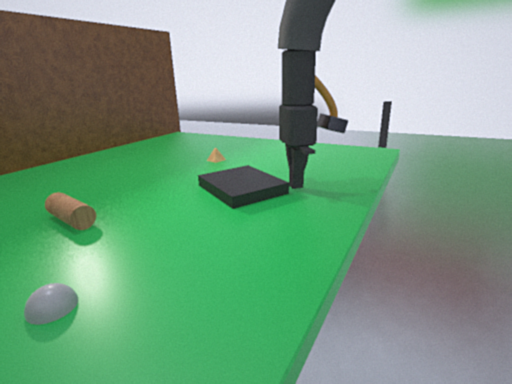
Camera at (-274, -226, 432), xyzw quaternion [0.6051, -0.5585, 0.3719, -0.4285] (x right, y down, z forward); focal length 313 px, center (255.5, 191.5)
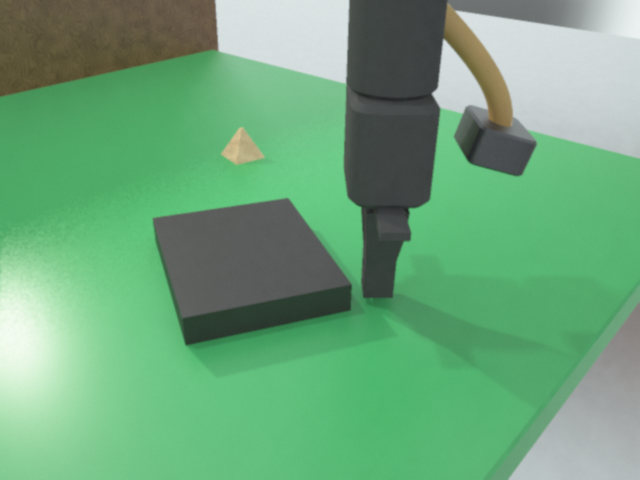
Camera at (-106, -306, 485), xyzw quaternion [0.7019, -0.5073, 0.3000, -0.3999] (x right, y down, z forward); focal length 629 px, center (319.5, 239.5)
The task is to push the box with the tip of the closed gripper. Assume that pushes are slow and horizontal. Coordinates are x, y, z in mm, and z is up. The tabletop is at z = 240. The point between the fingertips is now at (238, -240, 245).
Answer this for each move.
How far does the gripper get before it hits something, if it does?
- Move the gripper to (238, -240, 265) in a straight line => All the way
